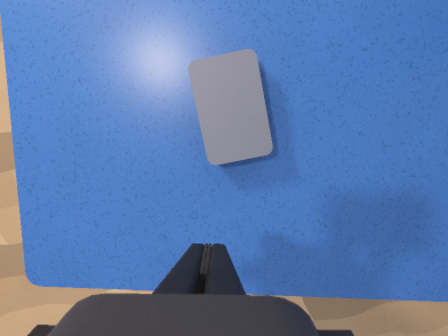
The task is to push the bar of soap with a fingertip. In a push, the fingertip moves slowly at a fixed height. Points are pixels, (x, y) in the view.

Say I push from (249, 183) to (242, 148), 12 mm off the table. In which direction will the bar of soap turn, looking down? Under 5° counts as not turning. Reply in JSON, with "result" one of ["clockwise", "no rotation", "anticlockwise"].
{"result": "no rotation"}
